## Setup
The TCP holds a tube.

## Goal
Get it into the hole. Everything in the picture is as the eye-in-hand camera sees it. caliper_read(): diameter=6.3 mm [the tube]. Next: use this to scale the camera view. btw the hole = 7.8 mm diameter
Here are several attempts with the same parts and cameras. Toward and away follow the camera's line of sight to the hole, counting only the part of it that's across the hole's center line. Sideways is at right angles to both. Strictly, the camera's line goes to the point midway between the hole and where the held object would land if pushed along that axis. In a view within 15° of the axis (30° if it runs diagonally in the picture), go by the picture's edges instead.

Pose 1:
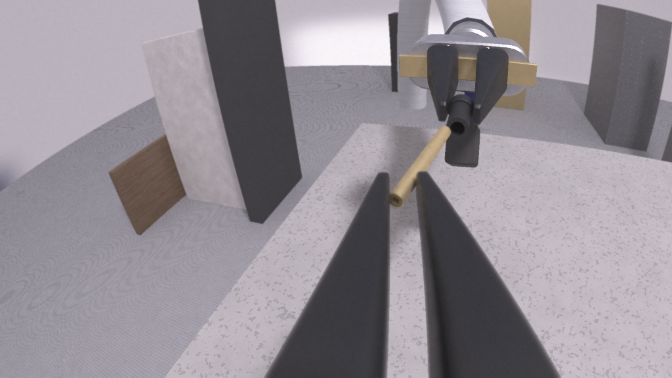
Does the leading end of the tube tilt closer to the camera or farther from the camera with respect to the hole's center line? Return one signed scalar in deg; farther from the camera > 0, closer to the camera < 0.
-2
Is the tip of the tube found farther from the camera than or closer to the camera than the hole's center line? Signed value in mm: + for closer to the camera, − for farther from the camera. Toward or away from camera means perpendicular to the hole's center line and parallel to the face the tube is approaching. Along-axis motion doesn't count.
1.3
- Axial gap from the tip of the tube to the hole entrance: 10.7 mm

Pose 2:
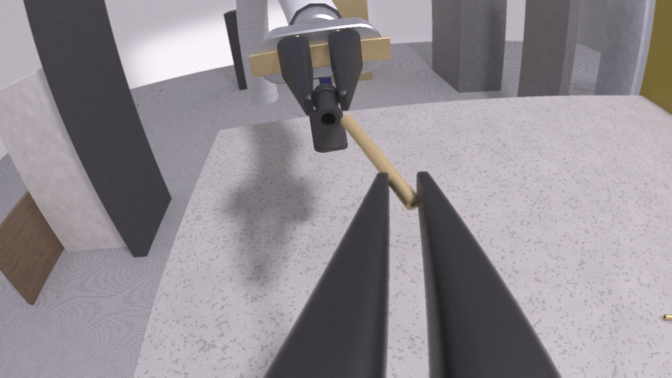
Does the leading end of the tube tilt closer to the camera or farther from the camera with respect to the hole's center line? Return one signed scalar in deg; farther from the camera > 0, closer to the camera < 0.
-8
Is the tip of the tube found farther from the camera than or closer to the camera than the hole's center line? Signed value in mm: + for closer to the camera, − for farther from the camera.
2.9
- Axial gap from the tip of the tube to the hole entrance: 10.4 mm

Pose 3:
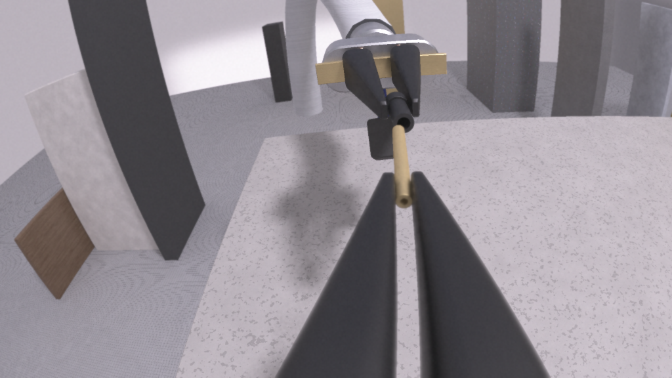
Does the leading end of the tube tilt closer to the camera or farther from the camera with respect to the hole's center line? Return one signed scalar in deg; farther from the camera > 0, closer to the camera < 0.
3
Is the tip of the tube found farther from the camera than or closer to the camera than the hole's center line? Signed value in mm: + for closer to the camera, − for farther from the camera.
7.2
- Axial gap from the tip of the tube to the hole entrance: 22.2 mm

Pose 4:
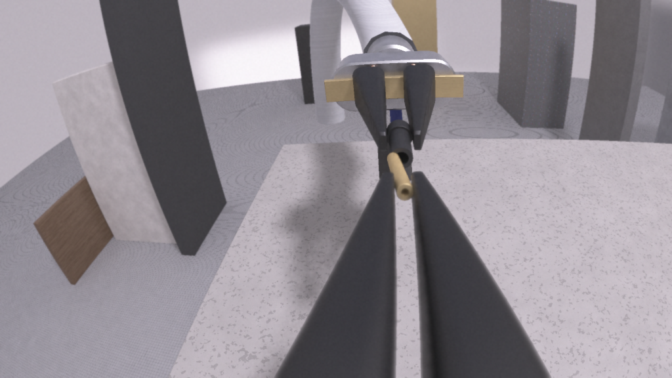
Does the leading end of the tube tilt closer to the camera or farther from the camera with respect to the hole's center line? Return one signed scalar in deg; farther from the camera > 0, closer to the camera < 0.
17
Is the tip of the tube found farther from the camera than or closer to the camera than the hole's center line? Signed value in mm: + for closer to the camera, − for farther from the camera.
0.9
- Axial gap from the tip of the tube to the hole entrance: 1.1 mm

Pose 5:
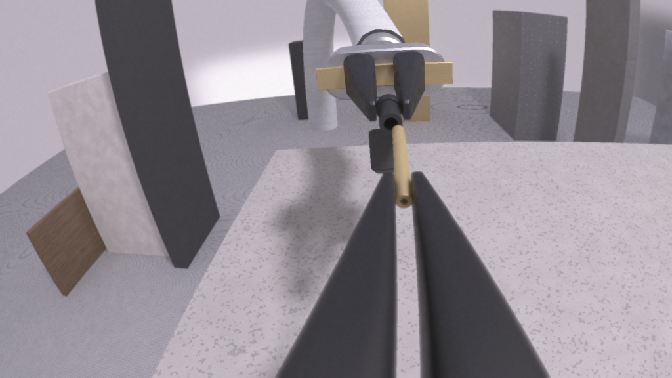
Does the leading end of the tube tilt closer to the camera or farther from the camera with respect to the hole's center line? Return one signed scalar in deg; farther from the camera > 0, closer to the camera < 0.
-3
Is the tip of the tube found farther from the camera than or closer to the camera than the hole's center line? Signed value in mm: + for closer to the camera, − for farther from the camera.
-1.2
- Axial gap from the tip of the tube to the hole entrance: 8.0 mm

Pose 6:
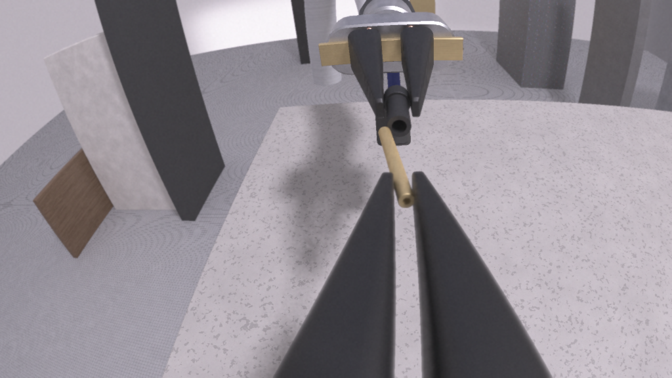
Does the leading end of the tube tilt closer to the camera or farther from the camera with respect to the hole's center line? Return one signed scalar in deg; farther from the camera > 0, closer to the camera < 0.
7
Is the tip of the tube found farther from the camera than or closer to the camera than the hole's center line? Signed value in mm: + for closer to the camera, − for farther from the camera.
-2.3
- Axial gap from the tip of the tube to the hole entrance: 1.4 mm

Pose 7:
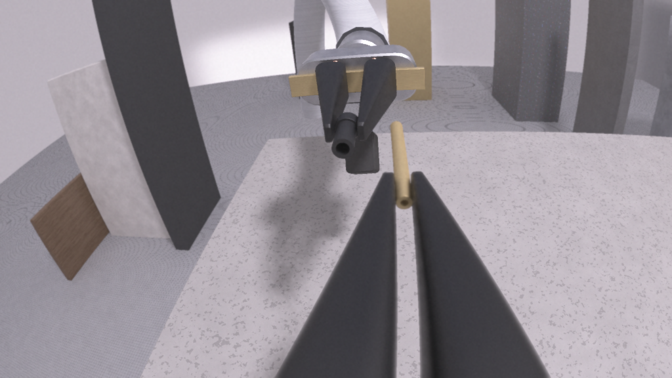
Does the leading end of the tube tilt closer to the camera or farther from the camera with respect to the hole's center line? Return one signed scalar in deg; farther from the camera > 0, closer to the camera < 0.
-2
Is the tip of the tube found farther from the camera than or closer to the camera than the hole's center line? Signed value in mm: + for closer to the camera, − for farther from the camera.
19.0
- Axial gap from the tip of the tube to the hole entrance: 7.1 mm

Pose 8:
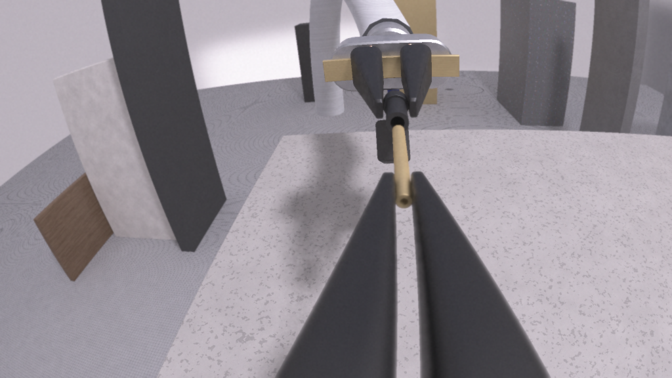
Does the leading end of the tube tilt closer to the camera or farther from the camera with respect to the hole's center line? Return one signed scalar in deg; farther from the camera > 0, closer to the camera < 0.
0
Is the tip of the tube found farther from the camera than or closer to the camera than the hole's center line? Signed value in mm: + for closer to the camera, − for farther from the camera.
0.0
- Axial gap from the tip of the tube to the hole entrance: 10.9 mm
